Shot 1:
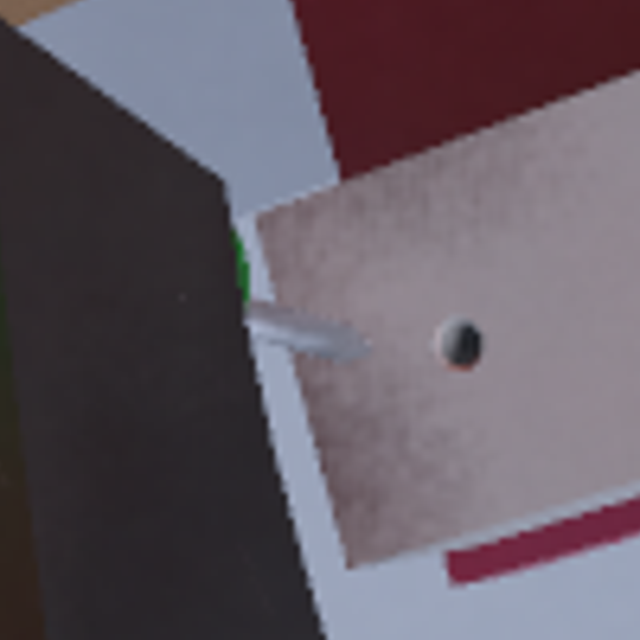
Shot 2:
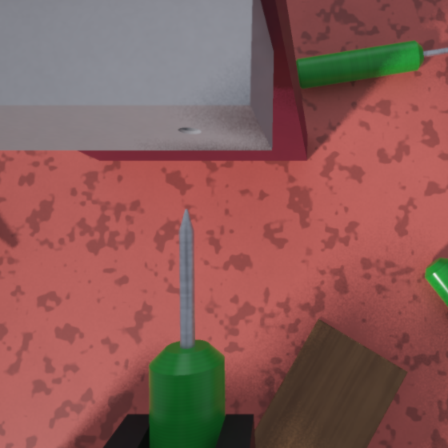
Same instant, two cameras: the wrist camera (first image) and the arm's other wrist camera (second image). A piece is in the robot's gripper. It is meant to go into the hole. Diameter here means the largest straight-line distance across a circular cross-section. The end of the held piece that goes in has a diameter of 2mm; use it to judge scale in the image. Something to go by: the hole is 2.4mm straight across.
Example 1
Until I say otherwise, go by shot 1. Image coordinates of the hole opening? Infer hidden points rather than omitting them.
[458, 344]

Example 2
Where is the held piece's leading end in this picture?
[371, 350]

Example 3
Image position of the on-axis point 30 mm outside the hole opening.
[186, 355]

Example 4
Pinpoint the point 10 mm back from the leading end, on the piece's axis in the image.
[273, 323]

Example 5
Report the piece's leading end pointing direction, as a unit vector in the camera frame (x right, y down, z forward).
[0.59, 0.27, 0.76]

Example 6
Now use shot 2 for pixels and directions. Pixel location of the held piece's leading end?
[186, 208]

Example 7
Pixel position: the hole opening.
[189, 130]

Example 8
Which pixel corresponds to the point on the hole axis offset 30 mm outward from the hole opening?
[180, 356]

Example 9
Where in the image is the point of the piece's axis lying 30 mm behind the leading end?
[188, 429]

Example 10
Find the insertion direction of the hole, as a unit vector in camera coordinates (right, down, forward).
[0.00, -0.99, 0.13]

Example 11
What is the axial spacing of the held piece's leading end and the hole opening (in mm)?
10.8 mm

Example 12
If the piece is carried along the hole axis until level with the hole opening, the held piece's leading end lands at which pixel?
[189, 130]

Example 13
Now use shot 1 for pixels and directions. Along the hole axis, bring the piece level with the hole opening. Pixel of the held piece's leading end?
[458, 346]

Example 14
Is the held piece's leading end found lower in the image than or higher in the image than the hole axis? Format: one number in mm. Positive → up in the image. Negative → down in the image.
-0.1

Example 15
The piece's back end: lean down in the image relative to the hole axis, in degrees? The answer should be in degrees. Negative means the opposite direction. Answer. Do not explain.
-8.5

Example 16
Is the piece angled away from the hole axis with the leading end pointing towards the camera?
yes

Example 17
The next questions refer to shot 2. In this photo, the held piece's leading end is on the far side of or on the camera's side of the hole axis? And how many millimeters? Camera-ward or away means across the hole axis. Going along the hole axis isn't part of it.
camera's side, 0.1 mm

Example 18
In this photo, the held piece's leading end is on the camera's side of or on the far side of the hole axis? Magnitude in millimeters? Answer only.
camera's side, 0.1 mm
